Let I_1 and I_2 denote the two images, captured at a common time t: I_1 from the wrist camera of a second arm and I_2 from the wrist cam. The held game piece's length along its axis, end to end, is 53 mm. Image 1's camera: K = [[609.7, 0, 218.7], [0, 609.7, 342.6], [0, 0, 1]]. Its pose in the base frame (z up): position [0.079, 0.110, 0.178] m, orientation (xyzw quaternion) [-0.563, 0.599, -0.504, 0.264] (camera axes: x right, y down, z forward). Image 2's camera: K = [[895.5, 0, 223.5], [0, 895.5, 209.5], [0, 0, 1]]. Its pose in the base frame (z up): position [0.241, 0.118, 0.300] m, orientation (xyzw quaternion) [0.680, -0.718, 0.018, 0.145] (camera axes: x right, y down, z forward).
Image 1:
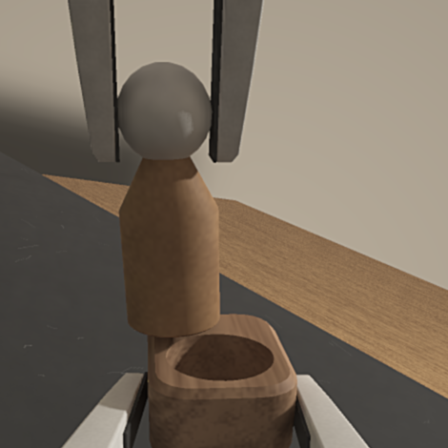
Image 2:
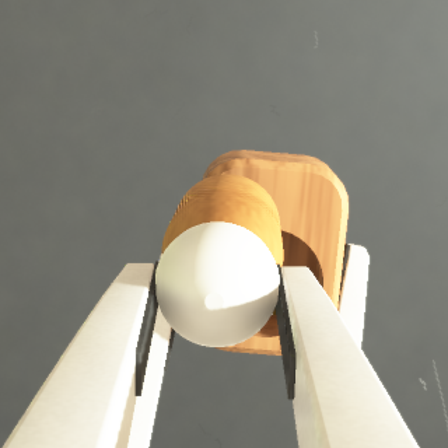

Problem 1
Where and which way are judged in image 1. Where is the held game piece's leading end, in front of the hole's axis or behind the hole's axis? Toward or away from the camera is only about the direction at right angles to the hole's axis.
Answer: Behind
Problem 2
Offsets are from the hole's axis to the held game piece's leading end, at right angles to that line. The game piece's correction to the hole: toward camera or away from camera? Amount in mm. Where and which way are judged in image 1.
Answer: Toward camera, 11.3 mm.
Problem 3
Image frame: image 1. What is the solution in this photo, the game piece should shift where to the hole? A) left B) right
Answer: B
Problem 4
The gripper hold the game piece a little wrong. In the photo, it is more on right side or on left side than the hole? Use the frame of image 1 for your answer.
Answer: Left side
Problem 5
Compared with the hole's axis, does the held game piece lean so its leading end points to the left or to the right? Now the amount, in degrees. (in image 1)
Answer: 2.2 deg right
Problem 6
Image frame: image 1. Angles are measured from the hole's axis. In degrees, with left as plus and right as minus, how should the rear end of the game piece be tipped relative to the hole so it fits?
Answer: -2.2°
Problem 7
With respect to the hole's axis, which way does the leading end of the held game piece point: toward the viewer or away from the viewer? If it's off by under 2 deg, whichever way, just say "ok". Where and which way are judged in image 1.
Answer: ok
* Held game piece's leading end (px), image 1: (173, 319)
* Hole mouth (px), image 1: (220, 355)
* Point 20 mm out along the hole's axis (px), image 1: (222, 265)
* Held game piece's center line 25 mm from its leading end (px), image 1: (168, 209)
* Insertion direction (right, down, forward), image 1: [-0.03, 0.91, 0.41]
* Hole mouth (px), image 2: (267, 283)
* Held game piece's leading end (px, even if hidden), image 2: (227, 225)
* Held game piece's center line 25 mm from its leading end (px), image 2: (222, 255)
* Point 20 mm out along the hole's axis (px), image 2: (272, 312)
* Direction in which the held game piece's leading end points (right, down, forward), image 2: [0.04, -0.18, 0.98]
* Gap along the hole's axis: 3.5 mm
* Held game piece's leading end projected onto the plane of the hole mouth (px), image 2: (227, 222)
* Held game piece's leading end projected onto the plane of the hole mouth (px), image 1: (173, 333)
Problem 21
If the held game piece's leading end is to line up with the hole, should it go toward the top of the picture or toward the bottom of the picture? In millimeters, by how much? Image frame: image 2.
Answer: 12.8 mm down
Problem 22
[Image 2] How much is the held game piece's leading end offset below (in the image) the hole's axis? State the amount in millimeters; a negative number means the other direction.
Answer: -12.8
